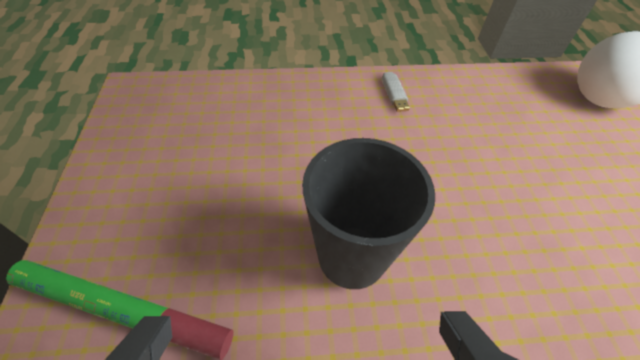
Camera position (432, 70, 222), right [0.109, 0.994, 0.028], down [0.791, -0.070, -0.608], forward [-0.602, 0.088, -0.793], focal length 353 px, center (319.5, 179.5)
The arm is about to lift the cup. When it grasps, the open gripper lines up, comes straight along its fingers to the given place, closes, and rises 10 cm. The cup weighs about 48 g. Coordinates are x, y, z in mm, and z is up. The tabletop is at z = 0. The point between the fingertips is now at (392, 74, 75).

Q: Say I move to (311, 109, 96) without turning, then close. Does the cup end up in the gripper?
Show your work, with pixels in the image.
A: Open fingertips: (256, 136) and (470, 136)
Their height above the table: 96 mm
Way in: clear.
Between the pads: nothing. They close 15 mm to the side of it.
Answer: No

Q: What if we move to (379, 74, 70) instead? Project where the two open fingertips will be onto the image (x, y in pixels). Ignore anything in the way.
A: (179, 298) and (427, 294)

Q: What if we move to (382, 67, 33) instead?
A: (185, 331) and (397, 328)

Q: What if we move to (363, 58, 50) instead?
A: (161, 282) and (376, 280)
